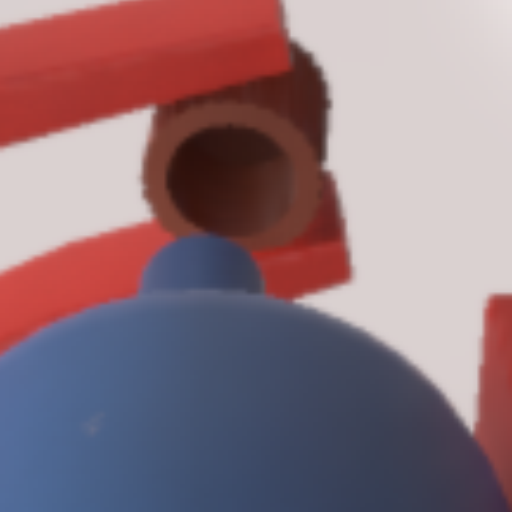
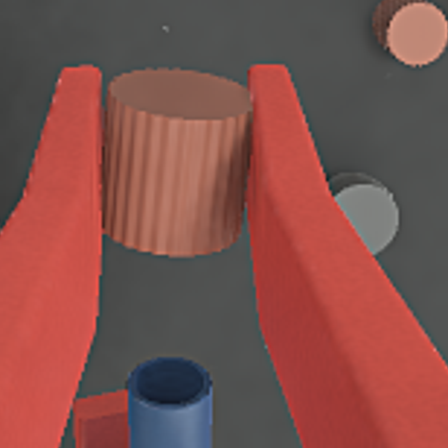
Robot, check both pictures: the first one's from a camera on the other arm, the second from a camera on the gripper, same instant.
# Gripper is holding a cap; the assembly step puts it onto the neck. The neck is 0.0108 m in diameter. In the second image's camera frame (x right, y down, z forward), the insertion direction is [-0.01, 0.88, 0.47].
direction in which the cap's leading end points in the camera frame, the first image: [-0.08, 0.59, -0.80]
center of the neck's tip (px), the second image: [169, 381]

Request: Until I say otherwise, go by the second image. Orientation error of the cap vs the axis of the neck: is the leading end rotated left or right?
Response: left

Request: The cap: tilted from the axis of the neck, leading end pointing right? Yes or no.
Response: no
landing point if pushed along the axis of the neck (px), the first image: [234, 281]
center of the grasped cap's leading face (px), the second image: [169, 223]
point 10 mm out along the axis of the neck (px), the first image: [202, 243]

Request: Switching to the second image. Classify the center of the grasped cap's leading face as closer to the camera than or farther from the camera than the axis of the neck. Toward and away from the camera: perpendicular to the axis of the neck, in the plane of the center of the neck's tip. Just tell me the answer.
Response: farther

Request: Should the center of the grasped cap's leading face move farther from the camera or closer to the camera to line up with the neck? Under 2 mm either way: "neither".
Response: closer
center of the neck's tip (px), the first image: [202, 291]

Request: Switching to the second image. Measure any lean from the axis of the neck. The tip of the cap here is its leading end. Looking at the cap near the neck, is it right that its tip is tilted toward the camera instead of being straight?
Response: Yes
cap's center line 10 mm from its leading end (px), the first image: [240, 130]
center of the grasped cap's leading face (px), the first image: [231, 181]
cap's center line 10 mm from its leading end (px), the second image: [177, 145]
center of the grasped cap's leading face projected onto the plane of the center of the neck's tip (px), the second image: [170, 367]

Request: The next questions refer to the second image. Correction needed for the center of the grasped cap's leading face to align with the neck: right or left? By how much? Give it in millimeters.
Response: 0.2 mm left

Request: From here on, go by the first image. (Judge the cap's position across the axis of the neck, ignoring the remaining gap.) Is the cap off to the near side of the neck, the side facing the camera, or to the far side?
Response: near

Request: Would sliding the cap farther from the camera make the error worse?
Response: No
